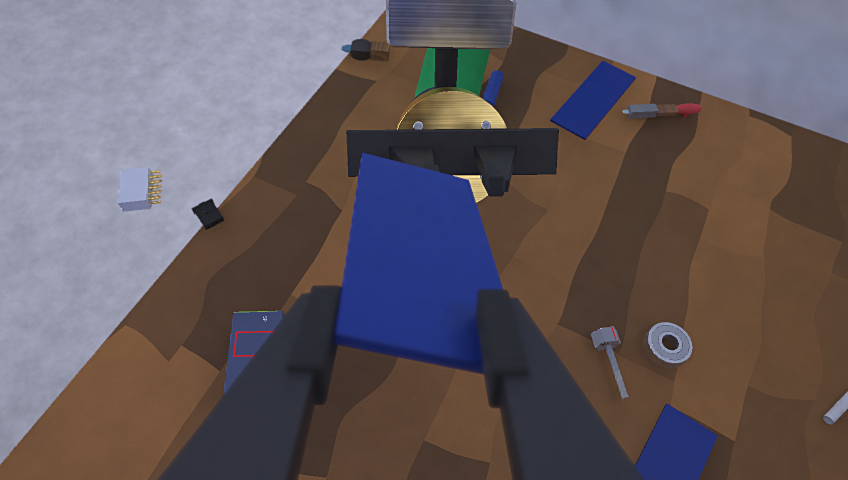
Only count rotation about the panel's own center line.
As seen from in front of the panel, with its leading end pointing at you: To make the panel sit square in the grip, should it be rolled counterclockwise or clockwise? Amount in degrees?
Clockwise, 14.2 degrees

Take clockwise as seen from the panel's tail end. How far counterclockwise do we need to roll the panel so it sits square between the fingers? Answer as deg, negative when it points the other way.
14.2

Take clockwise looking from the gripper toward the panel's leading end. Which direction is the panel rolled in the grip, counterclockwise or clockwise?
Clockwise
